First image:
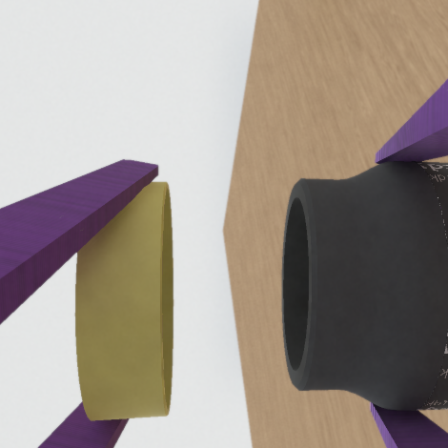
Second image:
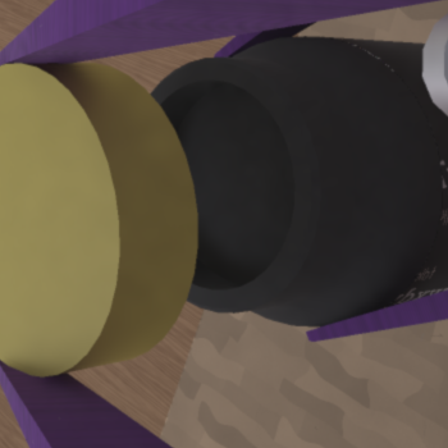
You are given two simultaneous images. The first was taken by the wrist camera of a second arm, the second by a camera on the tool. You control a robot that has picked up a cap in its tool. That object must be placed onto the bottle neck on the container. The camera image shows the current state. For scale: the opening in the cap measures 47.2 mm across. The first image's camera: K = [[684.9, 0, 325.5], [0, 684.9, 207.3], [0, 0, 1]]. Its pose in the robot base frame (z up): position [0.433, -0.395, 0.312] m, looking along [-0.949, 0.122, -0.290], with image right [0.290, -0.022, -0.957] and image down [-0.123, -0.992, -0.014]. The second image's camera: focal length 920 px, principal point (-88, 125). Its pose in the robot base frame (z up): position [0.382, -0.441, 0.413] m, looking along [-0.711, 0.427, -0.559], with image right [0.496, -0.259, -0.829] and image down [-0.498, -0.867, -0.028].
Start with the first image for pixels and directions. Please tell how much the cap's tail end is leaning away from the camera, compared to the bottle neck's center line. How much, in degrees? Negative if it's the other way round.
1
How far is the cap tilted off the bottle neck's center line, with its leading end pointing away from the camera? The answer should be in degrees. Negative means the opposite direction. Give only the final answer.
-1
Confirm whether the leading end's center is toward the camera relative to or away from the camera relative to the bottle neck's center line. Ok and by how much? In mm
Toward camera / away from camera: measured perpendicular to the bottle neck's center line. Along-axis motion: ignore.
1.8 mm away
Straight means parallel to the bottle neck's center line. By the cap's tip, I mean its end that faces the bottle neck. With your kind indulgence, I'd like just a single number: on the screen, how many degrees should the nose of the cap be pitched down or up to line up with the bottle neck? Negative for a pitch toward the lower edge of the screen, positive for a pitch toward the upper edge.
-2°
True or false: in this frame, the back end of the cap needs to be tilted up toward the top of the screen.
True
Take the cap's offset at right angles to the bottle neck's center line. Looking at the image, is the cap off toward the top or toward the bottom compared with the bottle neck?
It's off toward the bottom of the image.
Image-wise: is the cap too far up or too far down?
Too far down
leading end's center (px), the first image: (168, 296)
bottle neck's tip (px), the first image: (294, 282)
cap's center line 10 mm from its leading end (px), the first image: (120, 297)
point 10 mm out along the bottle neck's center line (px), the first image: (249, 282)
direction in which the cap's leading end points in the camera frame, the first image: [0.98, -0.01, 0.18]
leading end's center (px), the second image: (89, 210)
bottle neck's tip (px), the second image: (207, 184)
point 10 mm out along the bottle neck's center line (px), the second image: (166, 186)
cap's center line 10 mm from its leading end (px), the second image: (40, 215)
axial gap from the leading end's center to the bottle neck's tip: 27.3 mm
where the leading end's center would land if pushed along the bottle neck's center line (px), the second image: (206, 203)
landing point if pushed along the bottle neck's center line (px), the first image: (293, 296)
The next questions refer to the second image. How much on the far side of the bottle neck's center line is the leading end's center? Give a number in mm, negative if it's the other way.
0.4
